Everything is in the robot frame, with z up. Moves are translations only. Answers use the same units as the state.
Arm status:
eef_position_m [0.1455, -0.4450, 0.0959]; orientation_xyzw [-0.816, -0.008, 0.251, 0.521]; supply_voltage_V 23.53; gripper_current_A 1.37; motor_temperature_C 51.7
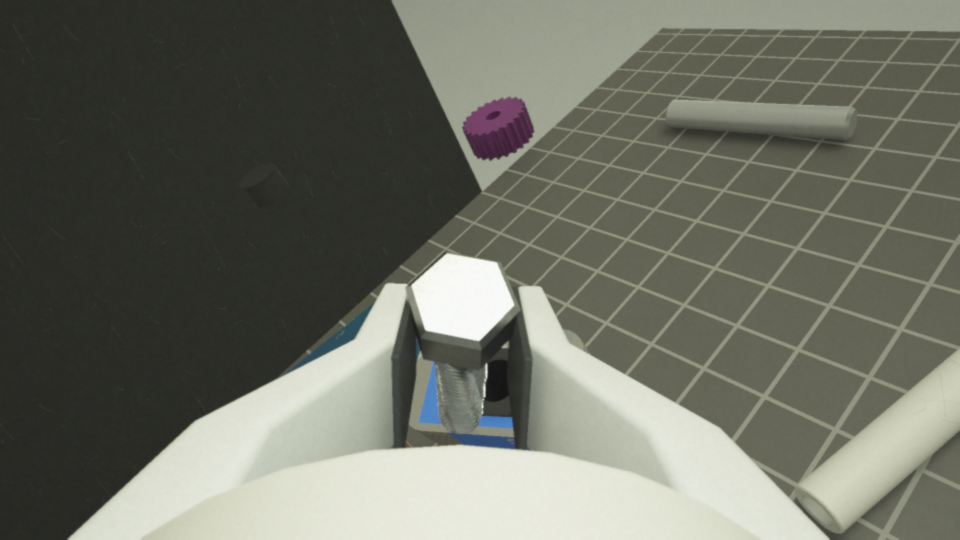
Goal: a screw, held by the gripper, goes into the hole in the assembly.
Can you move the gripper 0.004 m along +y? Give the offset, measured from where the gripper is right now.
[0.0000, 0.0040, 0.0000]
